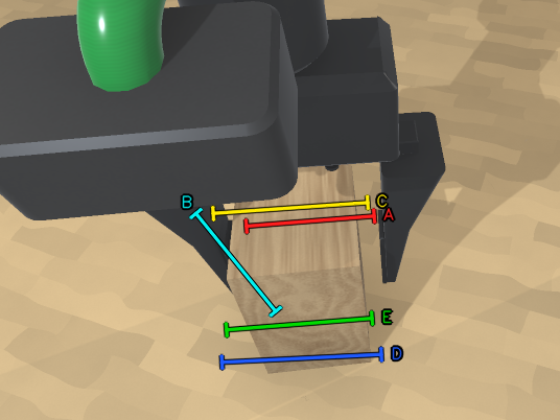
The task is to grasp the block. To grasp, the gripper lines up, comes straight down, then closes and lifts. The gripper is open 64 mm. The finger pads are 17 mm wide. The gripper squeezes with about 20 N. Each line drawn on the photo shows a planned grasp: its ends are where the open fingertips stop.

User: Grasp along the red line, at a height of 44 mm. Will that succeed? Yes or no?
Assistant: Yes
